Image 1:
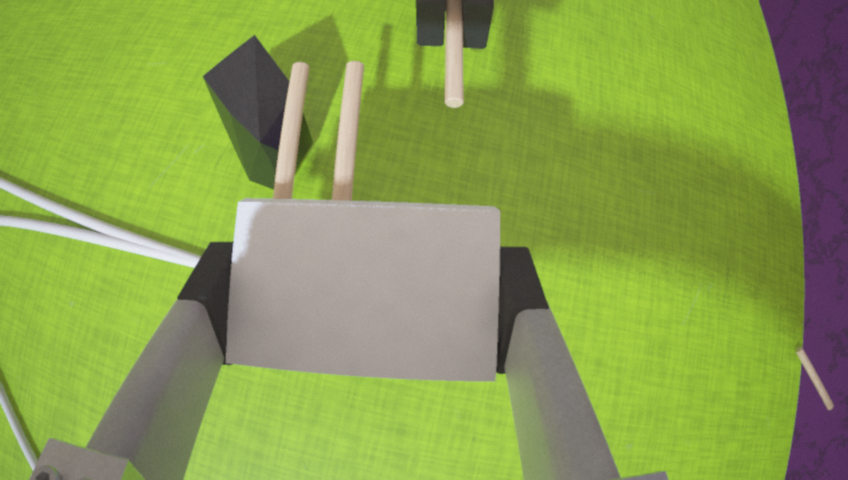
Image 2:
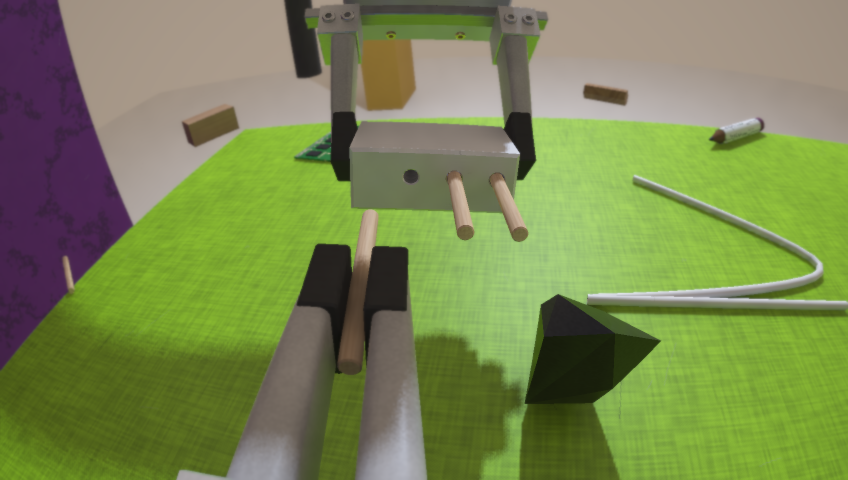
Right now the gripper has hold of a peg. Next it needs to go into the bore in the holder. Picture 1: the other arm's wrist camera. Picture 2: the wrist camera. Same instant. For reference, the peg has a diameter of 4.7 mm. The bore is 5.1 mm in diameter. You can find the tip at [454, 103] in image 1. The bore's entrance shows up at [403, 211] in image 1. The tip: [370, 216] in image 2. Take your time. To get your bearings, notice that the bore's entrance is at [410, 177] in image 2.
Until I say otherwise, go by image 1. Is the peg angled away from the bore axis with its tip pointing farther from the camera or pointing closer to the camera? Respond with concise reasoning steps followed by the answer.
Tip at [454, 103]
30 mm back along its center line: [454, 16]
If it were straight, that would be at [455, 12]
The difference has a component of 4.5 px farther from the camera
At about 2.09 px/mm, that's 4.5 / 2.09 = 2.2 mm
Its tail end leans asin(2.2 / 30) = 4° that way, so its tip points closer to the camera
Answer: closer

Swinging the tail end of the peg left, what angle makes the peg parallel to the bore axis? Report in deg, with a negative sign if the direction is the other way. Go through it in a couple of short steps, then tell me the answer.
Tip at [454, 103]
30 mm back along its center line: [454, 16]
If it were straight, that would be at [455, 12]
The difference has a component of 1.0 px left
At about 3.52 px/mm, that's 1.0 / 3.52 = 0.3 mm
Its tail end leans asin(0.3 / 30) = 1° that way, so its tip points right
Answer: -1

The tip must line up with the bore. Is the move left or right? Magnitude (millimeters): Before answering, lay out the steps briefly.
Tip at [454, 103], bore at [403, 211]
Gap along the axis ≈ 29.1 mm
Pushed straight in, it lands at [451, 214]
Its miss has a component of 47.8 px right
Scale that way ≈ 4.26 px/mm
Offset = 47.8 / 4.26 = 11.2 mm
Answer: left, 11.2 mm

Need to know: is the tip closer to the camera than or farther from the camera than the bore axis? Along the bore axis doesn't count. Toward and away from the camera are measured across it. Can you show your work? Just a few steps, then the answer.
Image 1: tip at [454, 103], bore at [403, 211]
Image 2: tip at [370, 216], bore at [410, 177]
Let g be the gap along the axis, d the offset away from image 1's camera, and s the offset to the right in image 1
s ≈ 11.2 mm
In image 1 it looks 28.3 mm out along the axis: 0.97 g - 0.22 d + 0.01 s = 28.3
In image 2 it looks 11.4 mm out along the axis: 0.36 g + 0.93 d - 0.01 s = 11.4
Solving: g = 29.3 mm, d = 1.0 mm
Answer: farther
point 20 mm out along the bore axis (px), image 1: [408, 132]
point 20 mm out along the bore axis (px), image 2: [410, 201]
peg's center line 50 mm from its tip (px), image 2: [352, 344]
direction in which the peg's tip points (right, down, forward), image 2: [-0.02, -0.55, 0.83]
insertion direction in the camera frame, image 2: [-0.02, -0.49, 0.87]
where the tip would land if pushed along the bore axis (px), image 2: [378, 178]

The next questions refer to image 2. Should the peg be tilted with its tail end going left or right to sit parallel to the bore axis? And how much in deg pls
left, 1 degree
